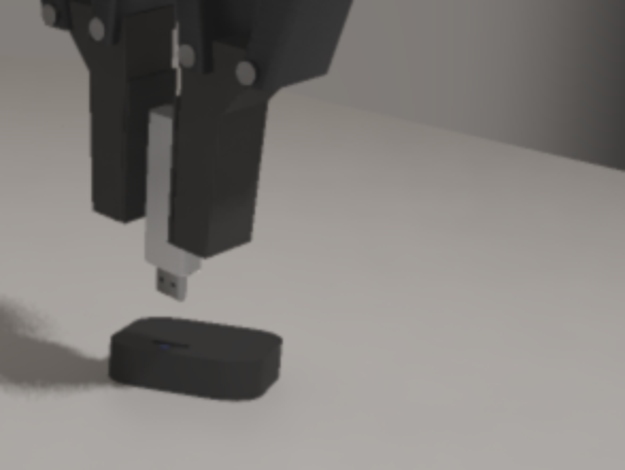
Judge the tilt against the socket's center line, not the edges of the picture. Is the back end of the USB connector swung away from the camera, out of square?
No
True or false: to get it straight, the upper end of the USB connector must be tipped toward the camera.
False
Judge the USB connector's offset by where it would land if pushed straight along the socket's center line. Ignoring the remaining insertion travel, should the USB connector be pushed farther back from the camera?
Yes.
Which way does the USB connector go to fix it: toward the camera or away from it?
Away from the camera, 3.3 mm.
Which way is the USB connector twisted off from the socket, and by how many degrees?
Clockwise, 27.7°
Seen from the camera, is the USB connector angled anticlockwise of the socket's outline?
No
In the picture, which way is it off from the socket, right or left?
left
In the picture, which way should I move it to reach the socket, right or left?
right
